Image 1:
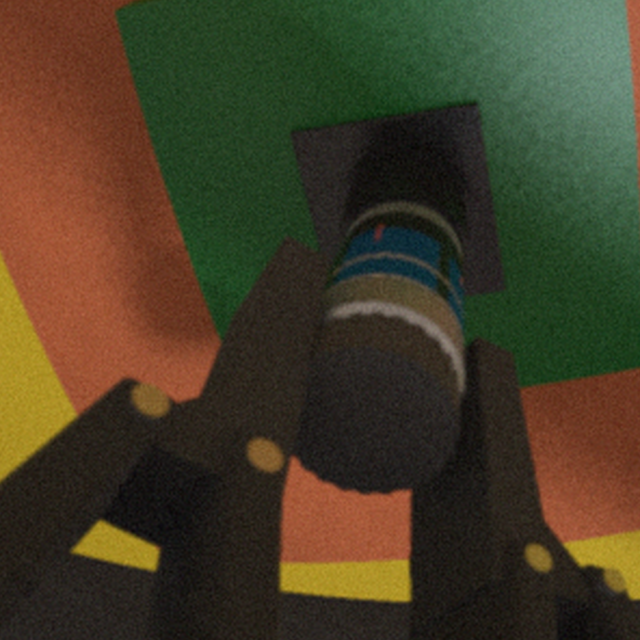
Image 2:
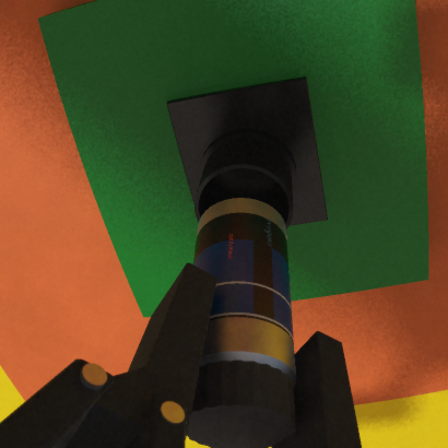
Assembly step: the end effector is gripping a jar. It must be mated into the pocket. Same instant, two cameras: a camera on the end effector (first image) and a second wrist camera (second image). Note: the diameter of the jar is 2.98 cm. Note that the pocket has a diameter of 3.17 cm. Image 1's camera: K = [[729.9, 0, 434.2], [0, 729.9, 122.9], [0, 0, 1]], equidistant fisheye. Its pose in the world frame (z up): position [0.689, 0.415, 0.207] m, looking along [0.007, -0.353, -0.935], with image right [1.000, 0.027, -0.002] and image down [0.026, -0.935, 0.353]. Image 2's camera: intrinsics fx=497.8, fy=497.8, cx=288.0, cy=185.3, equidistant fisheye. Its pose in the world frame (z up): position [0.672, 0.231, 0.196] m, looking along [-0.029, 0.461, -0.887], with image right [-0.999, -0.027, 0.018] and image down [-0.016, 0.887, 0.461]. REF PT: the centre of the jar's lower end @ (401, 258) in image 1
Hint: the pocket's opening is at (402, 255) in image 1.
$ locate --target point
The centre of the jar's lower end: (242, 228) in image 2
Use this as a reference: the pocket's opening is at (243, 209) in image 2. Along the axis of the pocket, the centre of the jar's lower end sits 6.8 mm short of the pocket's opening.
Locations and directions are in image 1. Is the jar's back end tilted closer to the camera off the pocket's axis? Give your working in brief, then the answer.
Leading end at (401, 258)
50 mm back along its center line: (381, 355)
If it were straight, that would be at (391, 395)
The difference has a component of 35.8 px closer to the camera
At about 4.05 px/mm, that's 35.8 / 4.05 = 8.8 mm
Its back end leans asin(8.8 / 50) = 10° that way, so its leading end points farther from the camera
Answer: yes
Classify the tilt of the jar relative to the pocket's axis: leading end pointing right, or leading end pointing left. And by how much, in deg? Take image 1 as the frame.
3 degrees right
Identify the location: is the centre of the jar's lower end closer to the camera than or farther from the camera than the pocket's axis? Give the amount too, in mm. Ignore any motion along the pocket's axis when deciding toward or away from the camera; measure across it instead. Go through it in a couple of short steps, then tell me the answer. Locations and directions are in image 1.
Image 1: leading end at (401, 258), pocket at (402, 255)
Image 2: leading end at (242, 228), pocket at (243, 209)
Let g be the gap along the axis, d the offset away from image 1's camera, and s the offset to the right in image 1
s ≈ -0.1 mm
In image 1 it looks 0.7 mm out along the axis: 0.52 g + 0.86 d = 0.7
In image 2 it looks 6.4 mm out along the axis: 0.51 g - 0.86 d + 0.05 s = 6.4
Solving: g = 6.9 mm, d = -3.4 mm
Answer: 3.4 mm closer
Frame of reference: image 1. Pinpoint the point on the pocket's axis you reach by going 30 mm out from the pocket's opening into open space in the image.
(396, 325)
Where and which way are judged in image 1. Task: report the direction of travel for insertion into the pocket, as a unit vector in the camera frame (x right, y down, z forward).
[0.00, -0.35, 0.94]
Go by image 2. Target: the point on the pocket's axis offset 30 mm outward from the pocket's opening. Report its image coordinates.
(237, 260)
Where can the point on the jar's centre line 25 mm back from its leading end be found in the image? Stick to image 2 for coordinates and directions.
(240, 284)
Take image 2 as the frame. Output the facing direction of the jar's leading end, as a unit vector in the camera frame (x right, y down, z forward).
[-0.05, -0.61, 0.79]
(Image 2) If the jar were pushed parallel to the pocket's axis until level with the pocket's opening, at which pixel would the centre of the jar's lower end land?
(243, 217)
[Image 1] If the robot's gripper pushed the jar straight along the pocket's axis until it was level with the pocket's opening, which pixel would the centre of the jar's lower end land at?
(403, 244)
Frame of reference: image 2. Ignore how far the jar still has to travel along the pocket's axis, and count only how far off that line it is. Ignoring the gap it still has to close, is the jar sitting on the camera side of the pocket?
No
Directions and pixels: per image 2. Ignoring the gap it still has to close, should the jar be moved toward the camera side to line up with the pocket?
Yes
